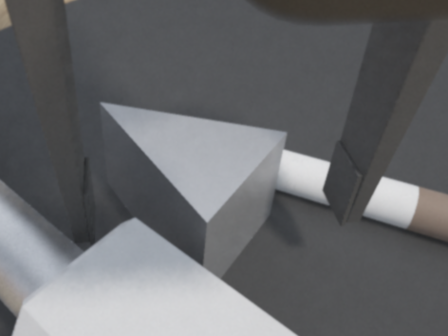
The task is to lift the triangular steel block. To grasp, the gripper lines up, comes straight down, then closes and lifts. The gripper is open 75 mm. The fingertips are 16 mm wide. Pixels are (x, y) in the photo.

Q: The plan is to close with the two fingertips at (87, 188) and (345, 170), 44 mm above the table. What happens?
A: The fingers miss it, and close on air.
